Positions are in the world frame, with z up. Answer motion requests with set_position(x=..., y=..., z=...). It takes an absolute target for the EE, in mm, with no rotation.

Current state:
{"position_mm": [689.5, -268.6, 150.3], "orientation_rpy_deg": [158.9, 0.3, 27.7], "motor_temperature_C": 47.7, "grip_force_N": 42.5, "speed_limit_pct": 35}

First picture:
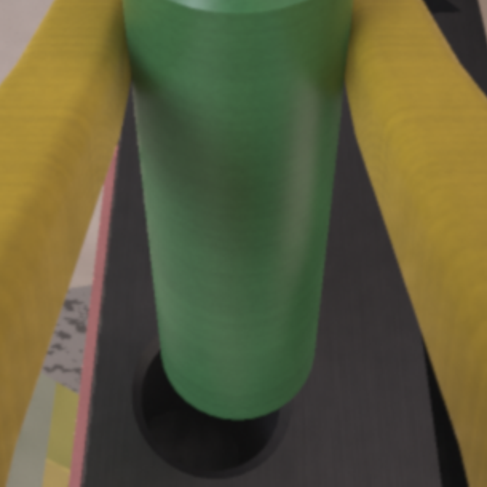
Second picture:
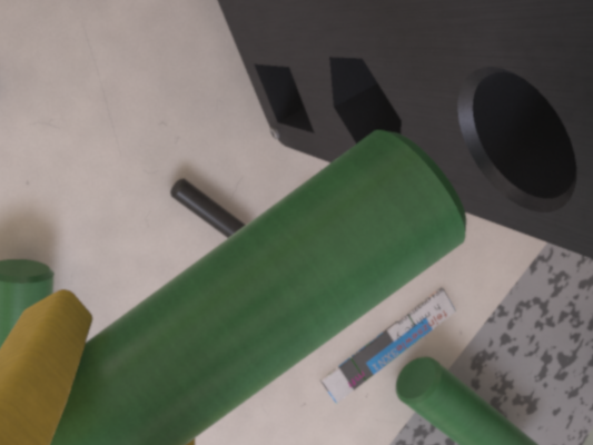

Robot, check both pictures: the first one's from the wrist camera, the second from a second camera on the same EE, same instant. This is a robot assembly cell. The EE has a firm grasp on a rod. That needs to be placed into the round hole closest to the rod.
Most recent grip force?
42.5 N
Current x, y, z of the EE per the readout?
[689.5, -268.6, 150.3]
